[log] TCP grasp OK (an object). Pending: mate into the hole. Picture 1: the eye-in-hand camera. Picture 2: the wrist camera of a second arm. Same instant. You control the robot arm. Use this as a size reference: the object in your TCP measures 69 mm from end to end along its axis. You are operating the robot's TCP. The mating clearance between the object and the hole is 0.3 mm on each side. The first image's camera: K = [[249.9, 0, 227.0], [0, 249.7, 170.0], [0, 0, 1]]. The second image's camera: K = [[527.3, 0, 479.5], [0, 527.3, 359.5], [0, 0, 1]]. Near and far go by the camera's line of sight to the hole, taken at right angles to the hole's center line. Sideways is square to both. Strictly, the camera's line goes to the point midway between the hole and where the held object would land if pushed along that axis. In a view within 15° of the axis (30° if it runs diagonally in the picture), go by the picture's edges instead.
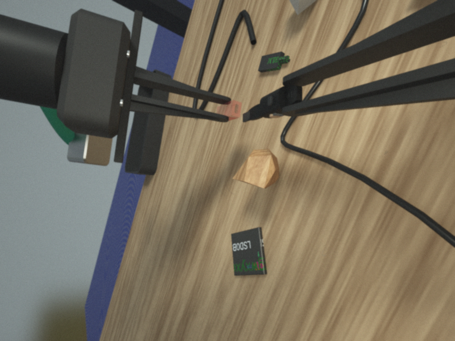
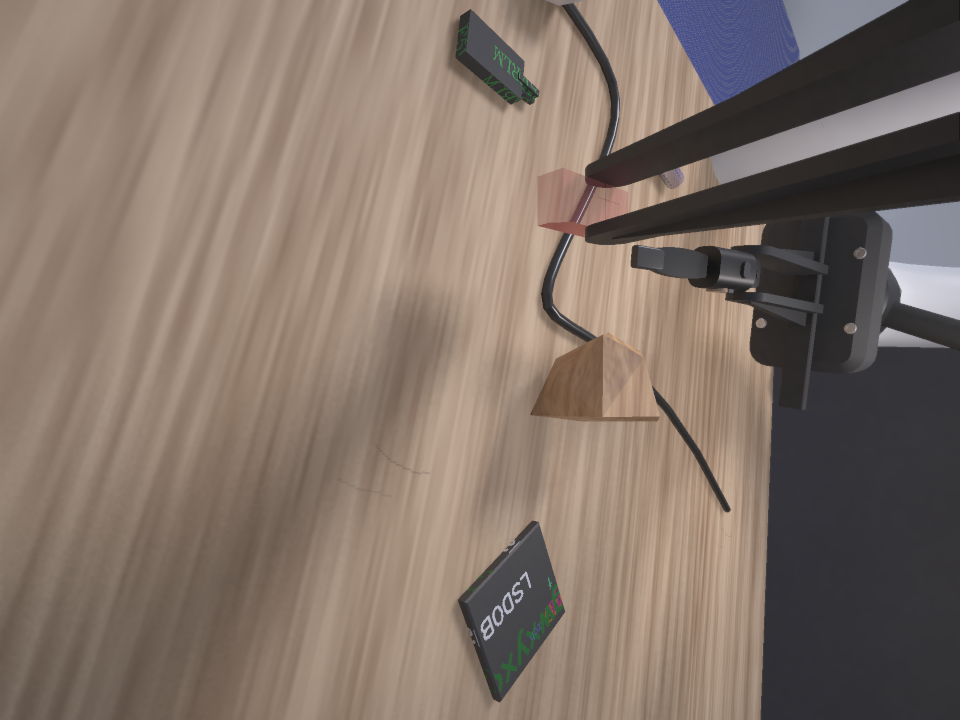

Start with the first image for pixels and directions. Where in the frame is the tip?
(244, 118)
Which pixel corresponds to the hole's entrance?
(236, 108)
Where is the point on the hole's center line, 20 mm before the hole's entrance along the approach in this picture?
(250, 103)
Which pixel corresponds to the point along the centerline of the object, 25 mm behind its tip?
(259, 111)
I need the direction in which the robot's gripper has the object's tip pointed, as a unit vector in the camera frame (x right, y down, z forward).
[-0.38, 0.00, 0.93]
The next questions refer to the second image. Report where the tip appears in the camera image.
(634, 256)
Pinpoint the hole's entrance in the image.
(615, 217)
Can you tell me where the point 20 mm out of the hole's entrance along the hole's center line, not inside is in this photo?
(651, 228)
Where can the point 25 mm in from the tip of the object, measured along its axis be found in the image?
(684, 263)
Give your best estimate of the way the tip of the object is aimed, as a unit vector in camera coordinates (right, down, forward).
[-0.83, 0.01, -0.56]
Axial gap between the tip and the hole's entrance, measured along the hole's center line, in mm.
11.8 mm
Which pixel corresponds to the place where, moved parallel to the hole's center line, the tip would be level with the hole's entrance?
(612, 251)
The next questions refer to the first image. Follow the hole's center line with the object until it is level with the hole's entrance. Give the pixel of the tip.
(236, 120)
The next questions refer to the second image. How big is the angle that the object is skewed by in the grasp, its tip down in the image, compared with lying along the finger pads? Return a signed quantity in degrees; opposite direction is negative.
1
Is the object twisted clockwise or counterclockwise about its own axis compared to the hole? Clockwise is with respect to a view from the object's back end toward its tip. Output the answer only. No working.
Counterclockwise
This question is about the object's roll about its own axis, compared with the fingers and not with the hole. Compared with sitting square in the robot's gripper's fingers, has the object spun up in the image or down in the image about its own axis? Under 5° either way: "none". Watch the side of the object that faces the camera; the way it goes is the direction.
none
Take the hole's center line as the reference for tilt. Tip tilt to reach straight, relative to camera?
7° toward the camera.
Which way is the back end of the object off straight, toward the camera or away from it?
Toward the camera, by 7°.
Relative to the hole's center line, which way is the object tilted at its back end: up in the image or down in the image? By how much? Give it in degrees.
3° up
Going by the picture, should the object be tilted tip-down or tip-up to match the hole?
tip-up
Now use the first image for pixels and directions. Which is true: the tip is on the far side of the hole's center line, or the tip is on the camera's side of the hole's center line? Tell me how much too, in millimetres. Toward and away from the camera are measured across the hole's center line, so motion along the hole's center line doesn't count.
3.7 mm to the camera's side
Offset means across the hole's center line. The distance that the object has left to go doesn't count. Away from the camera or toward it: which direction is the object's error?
Toward the camera.
